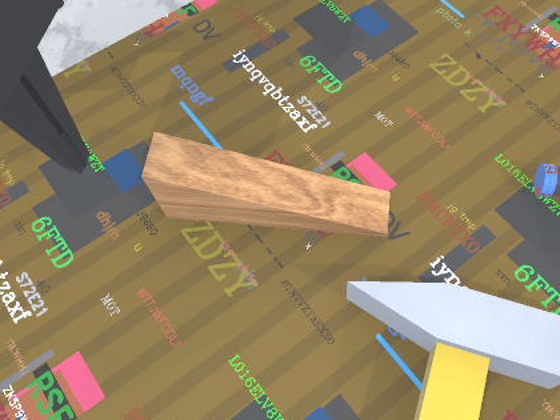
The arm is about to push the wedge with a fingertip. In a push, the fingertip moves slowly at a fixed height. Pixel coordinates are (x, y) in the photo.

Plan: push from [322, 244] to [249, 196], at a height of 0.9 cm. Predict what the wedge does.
It slides, and turns counterclockwise by about 20° (seen from above).
